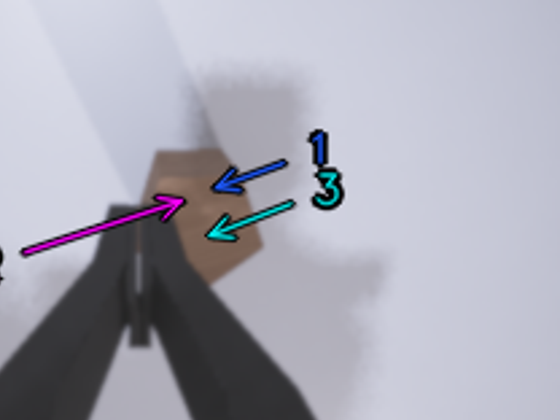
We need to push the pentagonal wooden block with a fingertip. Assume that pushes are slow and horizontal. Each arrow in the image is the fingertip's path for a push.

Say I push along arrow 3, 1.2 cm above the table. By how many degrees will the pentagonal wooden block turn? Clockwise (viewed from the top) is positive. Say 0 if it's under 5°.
46

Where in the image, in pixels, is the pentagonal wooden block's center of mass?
(194, 210)

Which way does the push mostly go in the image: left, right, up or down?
left

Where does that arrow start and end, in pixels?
From (291, 203) to (210, 235)
